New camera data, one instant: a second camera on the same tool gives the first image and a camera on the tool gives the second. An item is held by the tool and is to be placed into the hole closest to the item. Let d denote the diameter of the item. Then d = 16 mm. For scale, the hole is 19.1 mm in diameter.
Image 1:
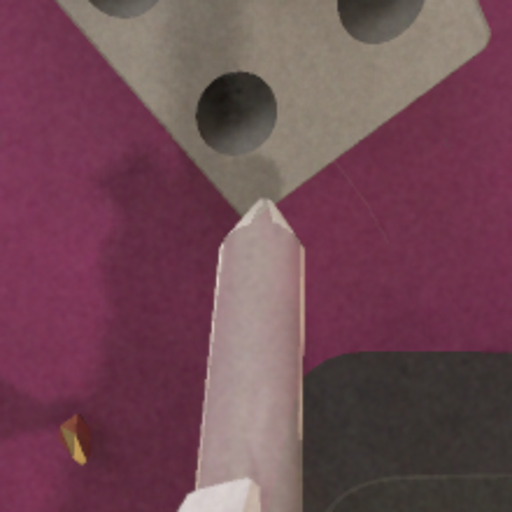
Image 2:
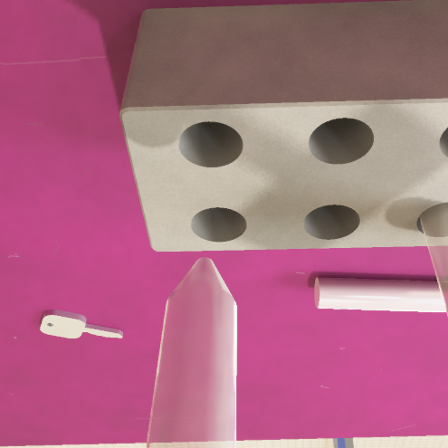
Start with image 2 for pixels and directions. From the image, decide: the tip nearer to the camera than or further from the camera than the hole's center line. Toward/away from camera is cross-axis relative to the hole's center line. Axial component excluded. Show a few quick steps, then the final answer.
Image 2: tip at (204, 263), hole at (210, 145)
Image 1: tip at (264, 207), hole at (236, 115)
Let g be the gap along the axis, d the offset away from image 2's camera, and s the offset to the right in image 2
s ≈ -0.1 mm
In image 2 it looks 28.9 mm out along the axis: 0.7 g + 0.71 d = 28.9
In image 1 it looks 1.2 mm across the axis (right is positive): 0.95 d - 0.3 s = 1.2
Solving: g = 40.0 mm, d = 1.2 mm
Final answer: Further
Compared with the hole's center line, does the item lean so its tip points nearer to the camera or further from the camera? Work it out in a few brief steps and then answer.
If it were straight, the item would be seen about 56° from end-on
It's seen about 44° from end-on
Its tail end leans 56 - 44 = 12° nearer to the camera, so its tip points further from the camera
Final answer: Further
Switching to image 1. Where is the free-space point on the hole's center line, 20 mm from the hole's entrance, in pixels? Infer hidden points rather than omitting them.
(246, 159)
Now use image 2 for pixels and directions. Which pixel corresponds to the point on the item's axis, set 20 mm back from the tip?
(199, 329)
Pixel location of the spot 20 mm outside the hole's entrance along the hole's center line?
(208, 197)
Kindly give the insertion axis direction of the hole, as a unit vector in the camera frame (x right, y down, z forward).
[0.00, -0.69, 0.73]
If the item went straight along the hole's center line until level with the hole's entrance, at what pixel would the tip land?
(210, 148)
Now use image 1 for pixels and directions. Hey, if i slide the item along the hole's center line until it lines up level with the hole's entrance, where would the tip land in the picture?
(241, 112)
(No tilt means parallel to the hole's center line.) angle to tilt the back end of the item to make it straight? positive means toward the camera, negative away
+4°
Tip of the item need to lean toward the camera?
No
